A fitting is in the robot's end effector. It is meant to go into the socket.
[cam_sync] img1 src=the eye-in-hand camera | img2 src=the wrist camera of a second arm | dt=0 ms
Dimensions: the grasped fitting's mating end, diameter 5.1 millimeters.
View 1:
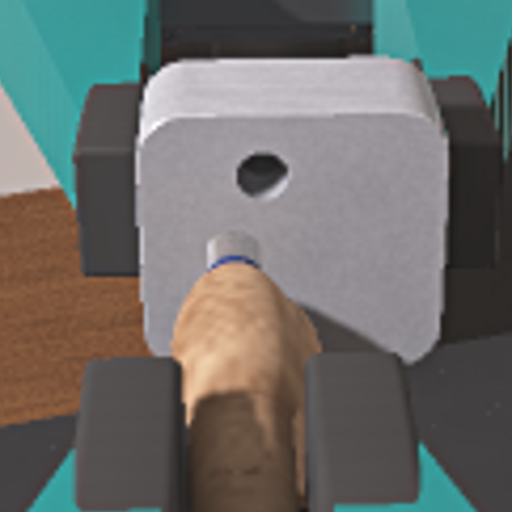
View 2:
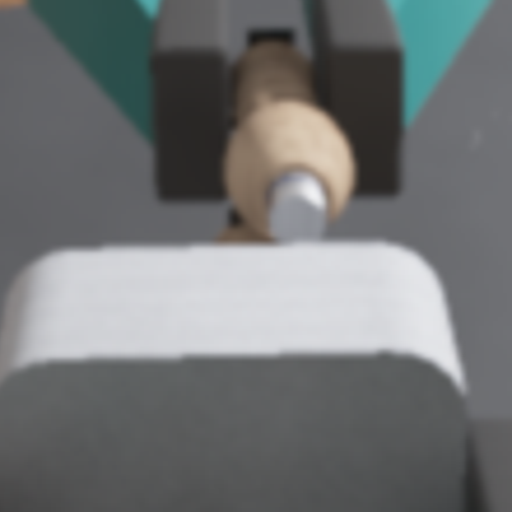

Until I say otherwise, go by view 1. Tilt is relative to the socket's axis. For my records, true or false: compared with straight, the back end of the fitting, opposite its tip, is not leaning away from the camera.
False
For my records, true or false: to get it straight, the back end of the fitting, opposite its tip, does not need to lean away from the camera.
True
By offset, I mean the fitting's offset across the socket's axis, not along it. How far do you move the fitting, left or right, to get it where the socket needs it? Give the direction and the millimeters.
3.1 mm right
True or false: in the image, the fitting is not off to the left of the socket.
False
